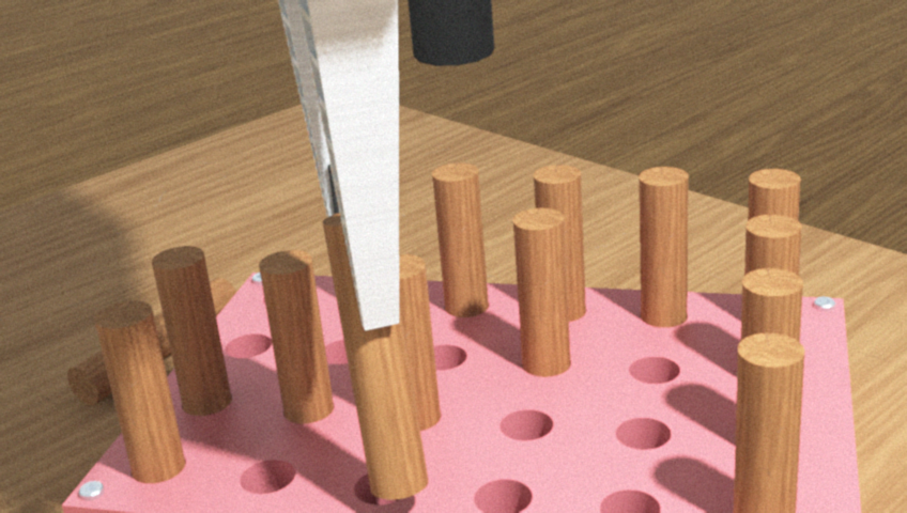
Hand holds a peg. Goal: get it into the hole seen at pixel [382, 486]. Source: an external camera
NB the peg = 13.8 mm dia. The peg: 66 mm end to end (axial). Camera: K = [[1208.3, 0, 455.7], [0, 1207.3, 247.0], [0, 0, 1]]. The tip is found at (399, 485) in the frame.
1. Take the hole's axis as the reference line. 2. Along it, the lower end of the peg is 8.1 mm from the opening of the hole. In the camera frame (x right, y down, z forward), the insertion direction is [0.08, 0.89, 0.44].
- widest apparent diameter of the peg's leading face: 58 px
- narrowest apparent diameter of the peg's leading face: 26 px
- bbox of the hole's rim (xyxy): [354, 469, 410, 504]
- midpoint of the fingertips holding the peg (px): (369, 302)
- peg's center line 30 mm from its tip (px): (379, 367)
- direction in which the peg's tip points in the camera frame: [0.14, 0.95, 0.27]
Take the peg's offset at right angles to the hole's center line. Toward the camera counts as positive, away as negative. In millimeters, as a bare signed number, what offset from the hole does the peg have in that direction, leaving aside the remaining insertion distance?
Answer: 11
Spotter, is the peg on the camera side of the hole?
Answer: Yes
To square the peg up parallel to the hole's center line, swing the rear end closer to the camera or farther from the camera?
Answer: closer
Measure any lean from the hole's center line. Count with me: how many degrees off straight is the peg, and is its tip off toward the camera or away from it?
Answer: 11 degrees, toward the camera.
